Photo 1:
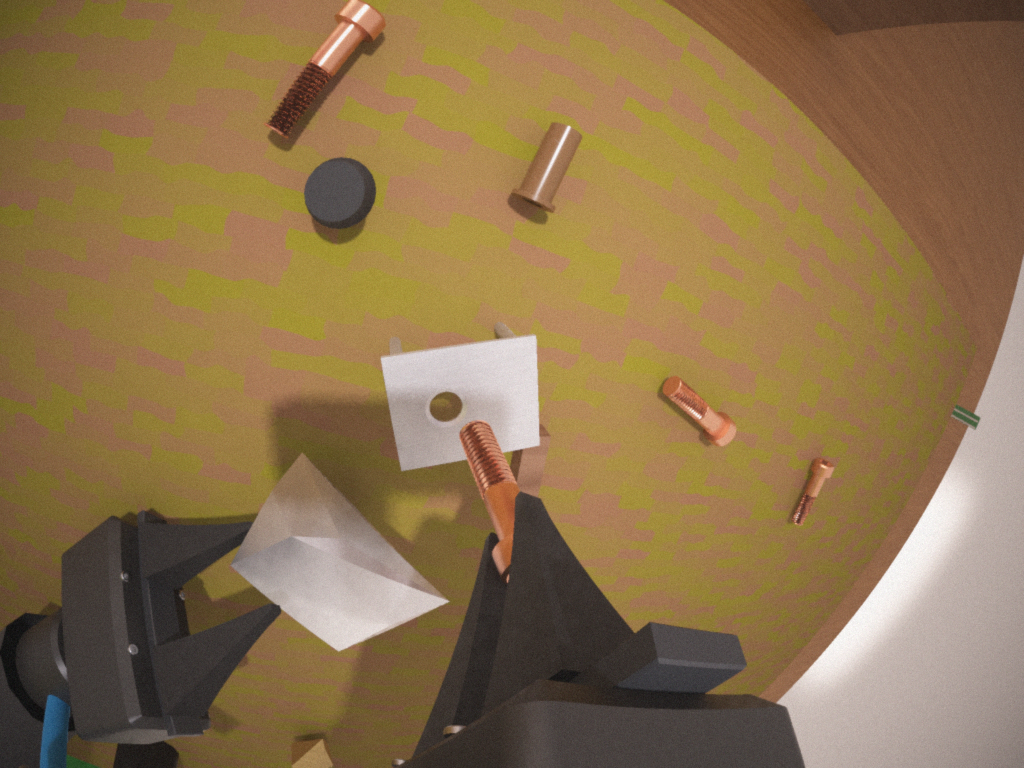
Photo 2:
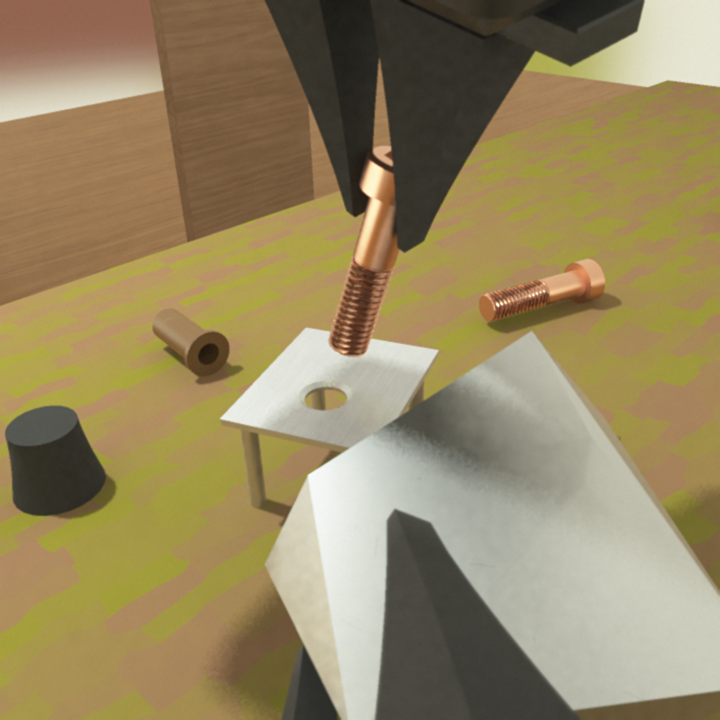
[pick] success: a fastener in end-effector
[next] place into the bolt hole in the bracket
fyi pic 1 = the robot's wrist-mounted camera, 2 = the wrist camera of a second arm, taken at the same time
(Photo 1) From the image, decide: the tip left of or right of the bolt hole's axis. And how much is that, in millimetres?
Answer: Right, 6.4 mm

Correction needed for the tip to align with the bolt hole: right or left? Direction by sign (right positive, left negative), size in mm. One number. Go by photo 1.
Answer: -6.4

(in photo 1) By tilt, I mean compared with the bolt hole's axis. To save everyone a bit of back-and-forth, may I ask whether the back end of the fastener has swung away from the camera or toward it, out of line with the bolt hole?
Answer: Away

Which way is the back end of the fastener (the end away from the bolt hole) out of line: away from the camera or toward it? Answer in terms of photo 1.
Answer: Away from the camera

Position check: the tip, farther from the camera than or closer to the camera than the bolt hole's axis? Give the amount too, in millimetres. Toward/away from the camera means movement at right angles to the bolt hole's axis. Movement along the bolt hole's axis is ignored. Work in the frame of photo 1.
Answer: Farther, 6.0 mm

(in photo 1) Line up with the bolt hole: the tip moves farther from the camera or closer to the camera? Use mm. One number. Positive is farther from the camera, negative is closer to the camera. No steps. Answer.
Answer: -6.0
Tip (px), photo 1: (474, 431)
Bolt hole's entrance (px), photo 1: (446, 408)
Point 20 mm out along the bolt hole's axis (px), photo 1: (455, 433)
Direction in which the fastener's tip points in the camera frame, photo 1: [-0.34, -0.61, 0.72]
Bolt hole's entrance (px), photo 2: (325, 395)
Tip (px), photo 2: (347, 346)
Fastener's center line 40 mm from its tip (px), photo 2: (385, 221)
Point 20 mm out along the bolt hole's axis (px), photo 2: (321, 335)
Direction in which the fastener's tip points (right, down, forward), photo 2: [-0.26, 0.80, 0.54]
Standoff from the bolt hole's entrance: 13.2 mm
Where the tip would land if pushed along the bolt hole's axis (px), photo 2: (349, 384)
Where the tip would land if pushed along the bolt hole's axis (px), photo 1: (467, 415)

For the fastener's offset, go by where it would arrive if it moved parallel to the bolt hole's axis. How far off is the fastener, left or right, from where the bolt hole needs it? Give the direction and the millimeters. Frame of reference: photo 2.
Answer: 7.2 mm right
